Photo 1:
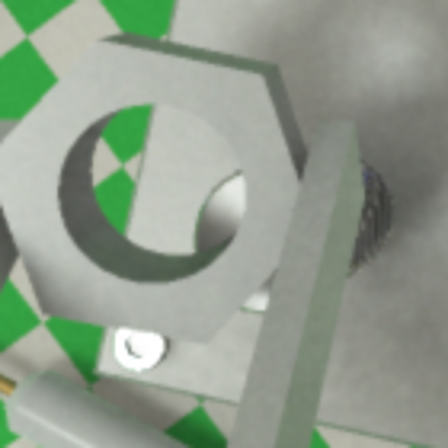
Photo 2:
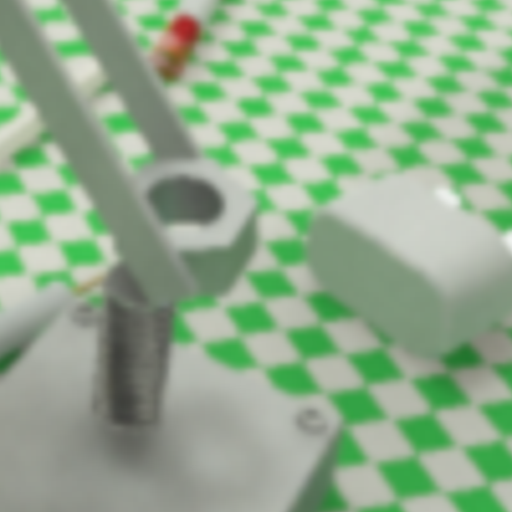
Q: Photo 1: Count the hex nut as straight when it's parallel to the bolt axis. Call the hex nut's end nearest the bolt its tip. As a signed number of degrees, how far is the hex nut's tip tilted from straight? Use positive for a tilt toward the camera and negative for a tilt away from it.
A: -6°
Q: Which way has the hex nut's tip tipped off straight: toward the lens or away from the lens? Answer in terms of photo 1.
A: Away from the lens, by 6°.
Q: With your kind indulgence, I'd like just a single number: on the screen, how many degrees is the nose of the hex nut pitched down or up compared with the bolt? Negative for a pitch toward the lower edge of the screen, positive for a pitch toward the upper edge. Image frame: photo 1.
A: +7°
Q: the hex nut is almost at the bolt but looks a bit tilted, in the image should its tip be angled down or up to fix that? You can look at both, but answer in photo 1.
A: its tip should be angled down.
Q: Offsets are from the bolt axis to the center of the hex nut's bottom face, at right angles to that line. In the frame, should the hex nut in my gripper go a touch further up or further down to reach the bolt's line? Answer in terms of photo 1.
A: down
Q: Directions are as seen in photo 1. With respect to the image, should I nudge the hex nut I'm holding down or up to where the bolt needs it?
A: down
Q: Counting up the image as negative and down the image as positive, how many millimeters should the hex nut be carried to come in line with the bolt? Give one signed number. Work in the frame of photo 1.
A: +9.1 mm
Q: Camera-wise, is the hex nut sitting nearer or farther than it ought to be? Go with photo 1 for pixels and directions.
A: farther
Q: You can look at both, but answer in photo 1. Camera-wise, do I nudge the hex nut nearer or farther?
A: nearer
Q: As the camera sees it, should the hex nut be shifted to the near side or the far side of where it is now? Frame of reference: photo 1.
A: the near side
